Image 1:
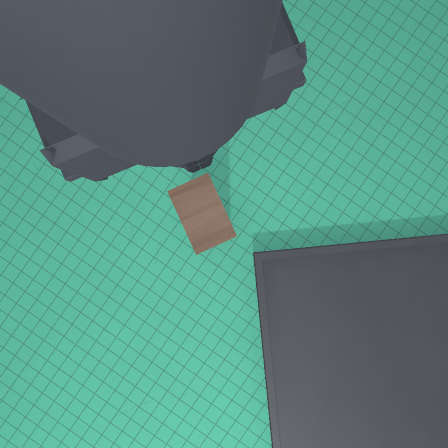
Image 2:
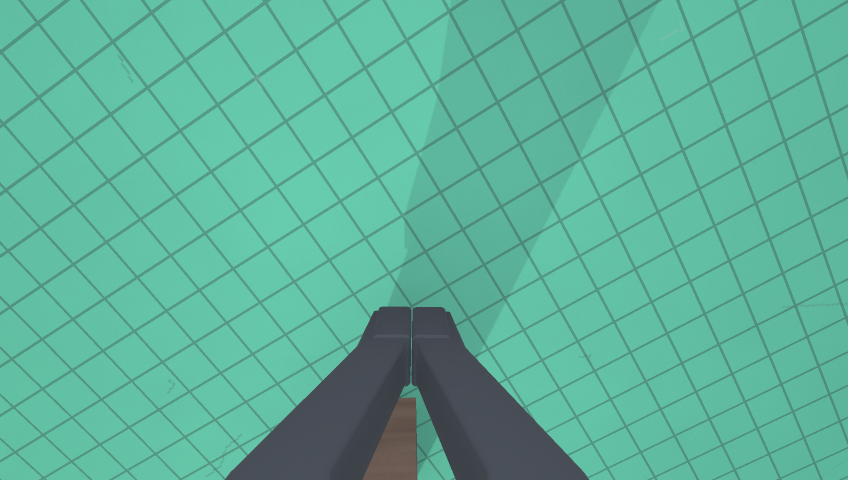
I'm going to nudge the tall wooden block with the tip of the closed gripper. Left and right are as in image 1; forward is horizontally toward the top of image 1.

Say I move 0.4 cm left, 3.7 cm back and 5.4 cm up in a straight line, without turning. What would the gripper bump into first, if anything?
The tall wooden block
